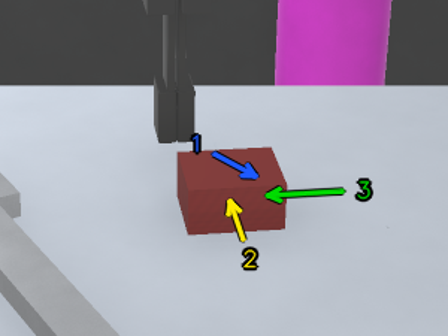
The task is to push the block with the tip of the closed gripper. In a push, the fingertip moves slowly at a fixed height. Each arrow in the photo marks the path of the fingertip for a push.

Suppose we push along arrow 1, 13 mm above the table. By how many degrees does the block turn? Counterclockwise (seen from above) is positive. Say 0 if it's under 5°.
-17
